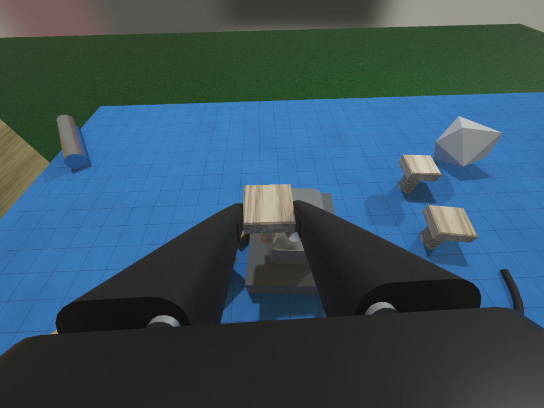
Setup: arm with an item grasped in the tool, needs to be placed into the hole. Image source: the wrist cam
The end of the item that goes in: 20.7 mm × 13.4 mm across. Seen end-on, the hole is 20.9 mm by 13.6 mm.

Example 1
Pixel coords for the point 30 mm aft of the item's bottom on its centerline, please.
(268,207)
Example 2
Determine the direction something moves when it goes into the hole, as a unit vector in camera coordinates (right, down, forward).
[0.01, 0.60, 0.80]
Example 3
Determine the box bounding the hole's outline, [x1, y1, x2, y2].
[285, 217, 303, 241]
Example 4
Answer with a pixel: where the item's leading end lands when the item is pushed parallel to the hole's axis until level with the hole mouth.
(268,235)
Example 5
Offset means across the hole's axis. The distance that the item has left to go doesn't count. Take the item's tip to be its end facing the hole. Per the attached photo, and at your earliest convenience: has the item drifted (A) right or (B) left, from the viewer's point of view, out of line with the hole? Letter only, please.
B
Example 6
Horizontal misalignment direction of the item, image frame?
left
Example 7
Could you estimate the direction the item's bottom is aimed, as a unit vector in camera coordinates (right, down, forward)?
[-0.02, 0.60, 0.80]
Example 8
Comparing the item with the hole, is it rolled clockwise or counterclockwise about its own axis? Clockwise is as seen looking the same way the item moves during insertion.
counterclockwise
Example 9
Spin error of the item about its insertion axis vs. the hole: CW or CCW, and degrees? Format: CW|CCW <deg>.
CCW 5
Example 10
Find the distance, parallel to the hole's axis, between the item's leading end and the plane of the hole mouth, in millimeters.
3.6 mm
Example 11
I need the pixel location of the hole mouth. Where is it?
(294,229)
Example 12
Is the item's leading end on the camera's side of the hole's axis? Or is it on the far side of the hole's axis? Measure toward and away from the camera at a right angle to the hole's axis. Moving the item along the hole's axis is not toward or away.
camera's side
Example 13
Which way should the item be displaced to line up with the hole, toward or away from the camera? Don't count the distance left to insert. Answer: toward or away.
away
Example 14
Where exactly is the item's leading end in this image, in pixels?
(267,232)
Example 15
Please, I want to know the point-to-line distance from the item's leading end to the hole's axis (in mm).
20.0 mm
